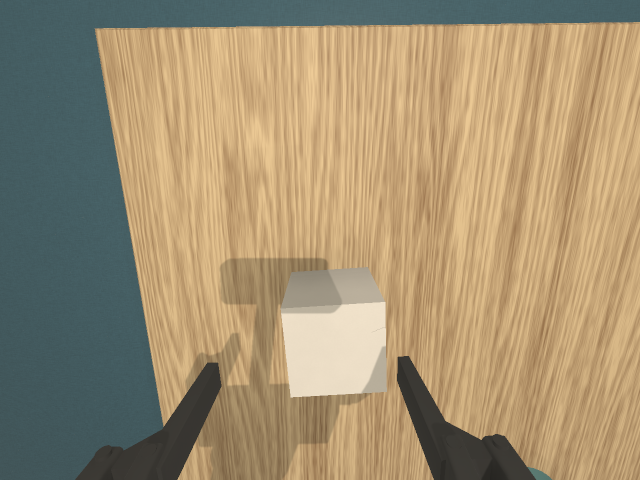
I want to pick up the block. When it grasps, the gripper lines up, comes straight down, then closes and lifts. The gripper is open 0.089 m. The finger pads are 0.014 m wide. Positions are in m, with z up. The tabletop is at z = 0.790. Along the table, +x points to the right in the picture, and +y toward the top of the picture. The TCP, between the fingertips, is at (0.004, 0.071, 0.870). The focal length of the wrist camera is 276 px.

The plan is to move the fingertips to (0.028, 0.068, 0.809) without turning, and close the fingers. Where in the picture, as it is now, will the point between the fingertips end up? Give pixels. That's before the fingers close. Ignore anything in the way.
(345, 315)

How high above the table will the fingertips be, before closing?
0.019 m

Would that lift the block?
Yes

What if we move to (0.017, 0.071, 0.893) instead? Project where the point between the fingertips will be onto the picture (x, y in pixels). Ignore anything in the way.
(335, 410)

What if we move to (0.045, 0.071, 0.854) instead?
(383, 352)

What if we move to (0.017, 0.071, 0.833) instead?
(330, 331)

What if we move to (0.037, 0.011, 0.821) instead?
(357, 396)

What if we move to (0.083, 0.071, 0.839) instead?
(439, 336)

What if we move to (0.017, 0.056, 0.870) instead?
(333, 396)

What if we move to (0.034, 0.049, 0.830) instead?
(355, 358)

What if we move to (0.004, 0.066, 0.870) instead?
(308, 380)
